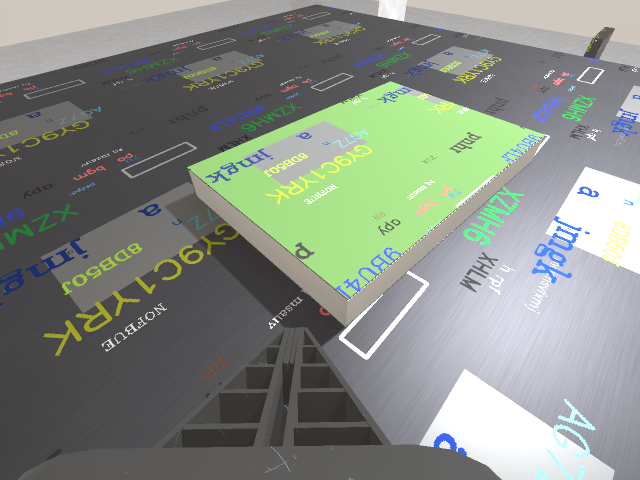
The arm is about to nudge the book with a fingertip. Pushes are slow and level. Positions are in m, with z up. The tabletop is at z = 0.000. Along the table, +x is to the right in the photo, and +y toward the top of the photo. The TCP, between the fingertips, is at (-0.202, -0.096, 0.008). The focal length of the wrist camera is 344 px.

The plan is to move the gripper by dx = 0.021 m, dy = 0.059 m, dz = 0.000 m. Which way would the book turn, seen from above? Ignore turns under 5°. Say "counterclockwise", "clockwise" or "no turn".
no turn

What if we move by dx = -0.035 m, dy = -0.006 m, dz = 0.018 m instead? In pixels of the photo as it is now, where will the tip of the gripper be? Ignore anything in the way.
(200, 337)

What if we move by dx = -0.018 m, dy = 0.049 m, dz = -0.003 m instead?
(266, 264)

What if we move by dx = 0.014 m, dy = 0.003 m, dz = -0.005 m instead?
(326, 344)

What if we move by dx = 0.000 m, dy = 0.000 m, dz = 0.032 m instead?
(290, 302)

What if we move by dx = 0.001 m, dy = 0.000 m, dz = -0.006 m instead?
(298, 352)

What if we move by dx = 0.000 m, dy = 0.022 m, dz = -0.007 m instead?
(298, 309)
